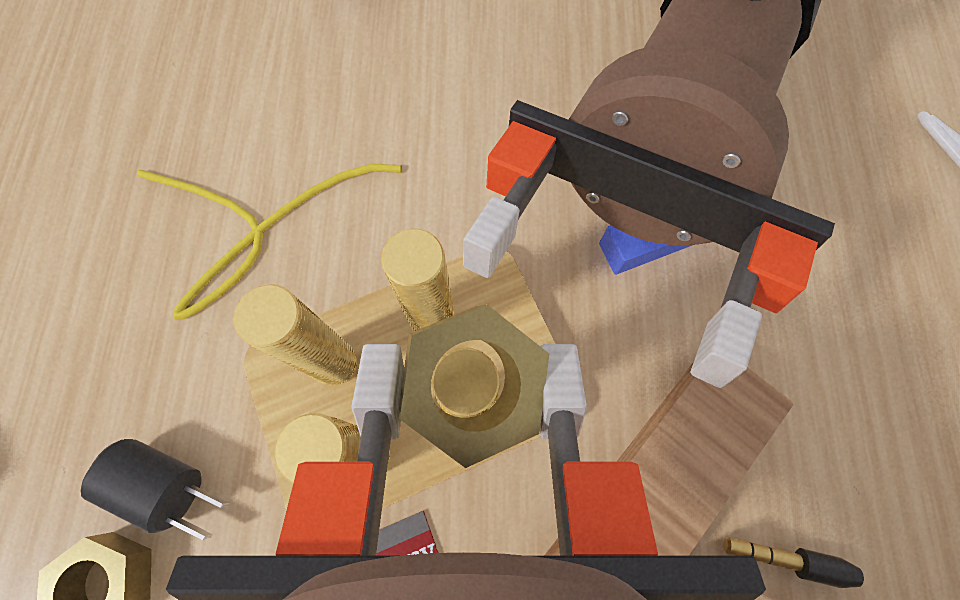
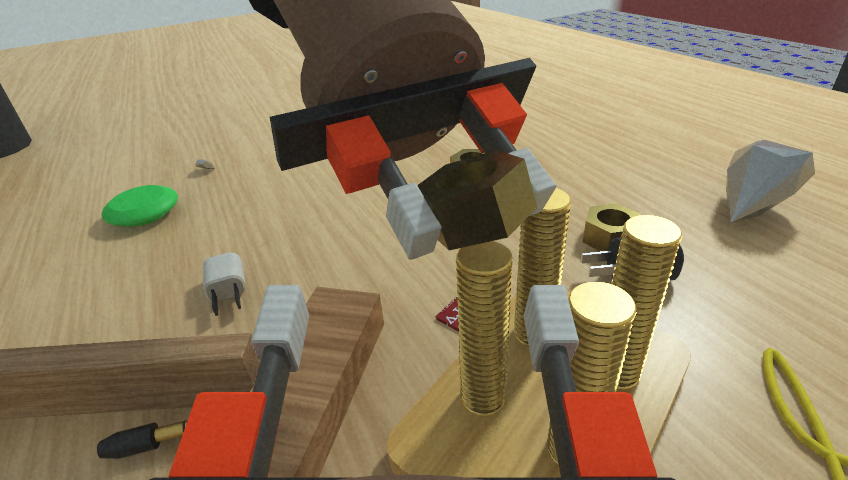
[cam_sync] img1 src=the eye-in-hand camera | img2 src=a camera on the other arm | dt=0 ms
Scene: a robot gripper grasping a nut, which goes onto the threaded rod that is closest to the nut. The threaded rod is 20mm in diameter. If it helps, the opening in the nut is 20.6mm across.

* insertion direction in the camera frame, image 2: [0.07, 0.82, 0.57]
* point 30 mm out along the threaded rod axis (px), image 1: (462, 361)
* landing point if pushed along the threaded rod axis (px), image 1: (467, 384)
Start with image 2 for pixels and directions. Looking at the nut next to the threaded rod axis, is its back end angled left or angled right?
left
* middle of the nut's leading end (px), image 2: (481, 221)
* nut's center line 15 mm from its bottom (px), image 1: (475, 384)
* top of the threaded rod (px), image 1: (465, 381)
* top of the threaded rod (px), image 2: (484, 255)
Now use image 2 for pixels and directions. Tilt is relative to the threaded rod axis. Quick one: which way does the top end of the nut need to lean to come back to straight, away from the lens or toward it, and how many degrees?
Toward the lens, 7°
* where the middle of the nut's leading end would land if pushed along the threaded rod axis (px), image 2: (481, 254)
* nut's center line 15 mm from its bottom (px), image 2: (468, 180)
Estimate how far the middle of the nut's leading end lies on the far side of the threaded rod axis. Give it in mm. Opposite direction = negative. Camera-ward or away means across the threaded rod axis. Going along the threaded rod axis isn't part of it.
0.7
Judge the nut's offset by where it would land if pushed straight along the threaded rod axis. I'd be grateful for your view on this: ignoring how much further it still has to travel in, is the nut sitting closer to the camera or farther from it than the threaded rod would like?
farther
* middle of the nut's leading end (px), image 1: (465, 377)
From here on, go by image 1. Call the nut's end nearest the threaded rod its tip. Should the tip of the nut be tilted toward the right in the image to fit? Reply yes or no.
yes
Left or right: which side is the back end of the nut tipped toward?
Right
